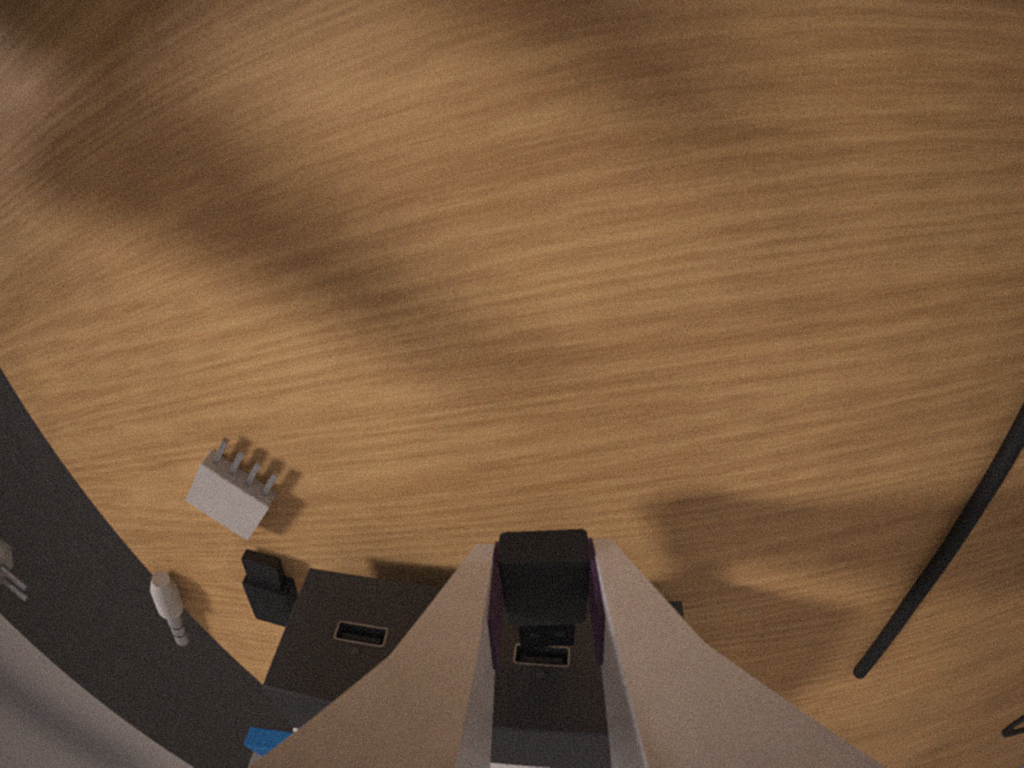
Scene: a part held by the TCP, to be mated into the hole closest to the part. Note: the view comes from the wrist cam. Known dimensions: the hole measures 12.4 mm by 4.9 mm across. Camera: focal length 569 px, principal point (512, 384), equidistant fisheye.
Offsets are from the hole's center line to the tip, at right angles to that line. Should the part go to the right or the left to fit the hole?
It should go to the left.
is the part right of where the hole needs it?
yes
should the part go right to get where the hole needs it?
no
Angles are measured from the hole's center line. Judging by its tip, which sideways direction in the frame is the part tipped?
Right
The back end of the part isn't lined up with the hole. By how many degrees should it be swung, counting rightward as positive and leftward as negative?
+4°
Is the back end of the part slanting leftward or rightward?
It slants leftward.
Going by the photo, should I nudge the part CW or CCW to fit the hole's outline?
Nudge it 5° CW.
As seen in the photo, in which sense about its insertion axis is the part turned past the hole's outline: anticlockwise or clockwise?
anticlockwise
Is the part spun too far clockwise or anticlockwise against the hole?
anticlockwise
